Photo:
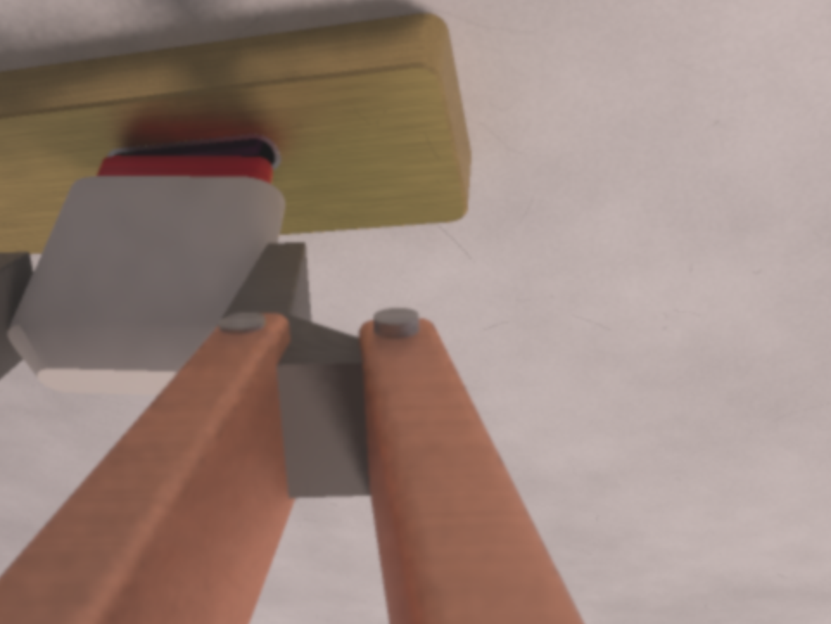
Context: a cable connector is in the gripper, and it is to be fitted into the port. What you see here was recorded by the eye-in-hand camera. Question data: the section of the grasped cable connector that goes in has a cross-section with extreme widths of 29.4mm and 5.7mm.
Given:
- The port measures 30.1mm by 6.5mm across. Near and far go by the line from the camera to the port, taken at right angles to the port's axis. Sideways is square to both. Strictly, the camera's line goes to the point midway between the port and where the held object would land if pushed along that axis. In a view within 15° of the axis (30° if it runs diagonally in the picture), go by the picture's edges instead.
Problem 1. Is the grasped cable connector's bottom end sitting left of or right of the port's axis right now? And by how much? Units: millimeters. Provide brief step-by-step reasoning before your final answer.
Leading end at (187,167), port at (192,160)
Gap along the axis ≈ 2.1 mm
Pushed straight in, it lands at (191,159)
Its miss has a component of 1.0 px left
Scale that way ≈ 6.07 px/mm
Offset = 1.0 / 6.07 = 0.2 mm
So: Left, 0.2 mm
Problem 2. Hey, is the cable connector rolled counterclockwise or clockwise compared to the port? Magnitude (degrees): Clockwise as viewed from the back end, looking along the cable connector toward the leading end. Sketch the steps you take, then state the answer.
Across its leading end, its midline runs from (104,167) to (272,168)
Matched to the port, that would run from (110,177) to (268,157)
So it's rolled about 10° clockwise
So: Clockwise, 10°
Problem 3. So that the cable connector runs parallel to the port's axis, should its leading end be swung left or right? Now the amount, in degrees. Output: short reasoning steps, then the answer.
Leading end at (187,167)
30 mm back along its center line: (142,312)
If it were straight, that would be at (127,302)
The difference has a component of 17.8 px right
At about 7.18 px/mm, that's 17.8 / 7.18 = 2.5 mm
Its back end leans asin(2.5 / 30) = 5° that way, so its leading end points left
So: Right, 5°
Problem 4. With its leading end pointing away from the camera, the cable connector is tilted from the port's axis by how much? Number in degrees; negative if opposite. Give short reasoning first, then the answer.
Leading end at (187,167)
30 mm back along its center line: (142,312)
If it were straight, that would be at (127,302)
The difference has a component of 4.6 px farther from the camera
At about 3.93 px/mm, that's 4.6 / 3.93 = 1.2 mm
Its back end leans asin(1.2 / 30) = 2° that way, so its leading end points closer to the camera
So: -2
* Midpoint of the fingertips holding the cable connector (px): (154,293)
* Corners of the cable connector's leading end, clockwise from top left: (98,154), (269,156), (275,180), (109,178)
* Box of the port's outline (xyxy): [106, 136, 280, 181]
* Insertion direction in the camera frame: [0.11, -0.73, 0.67]
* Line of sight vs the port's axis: 45°
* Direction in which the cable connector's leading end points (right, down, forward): [0.05, -0.78, 0.62]
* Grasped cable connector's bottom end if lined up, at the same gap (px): (188,168)
